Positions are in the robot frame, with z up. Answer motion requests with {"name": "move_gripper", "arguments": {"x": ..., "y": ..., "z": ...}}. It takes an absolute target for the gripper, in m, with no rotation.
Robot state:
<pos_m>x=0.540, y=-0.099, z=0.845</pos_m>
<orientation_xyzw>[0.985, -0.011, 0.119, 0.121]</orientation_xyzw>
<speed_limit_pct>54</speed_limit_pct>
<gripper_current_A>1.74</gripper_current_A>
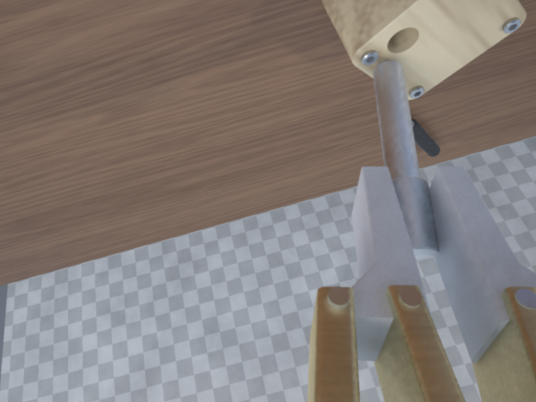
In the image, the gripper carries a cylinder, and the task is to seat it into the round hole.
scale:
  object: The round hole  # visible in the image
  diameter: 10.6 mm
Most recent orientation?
[0.985, -0.011, 0.119, 0.121]
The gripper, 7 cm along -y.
{"name": "move_gripper", "arguments": {"x": 0.540, "y": -0.169, "z": 0.845}}
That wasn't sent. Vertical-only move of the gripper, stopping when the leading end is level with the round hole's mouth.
{"name": "move_gripper", "arguments": {"x": 0.540, "y": -0.099, "z": 0.844}}
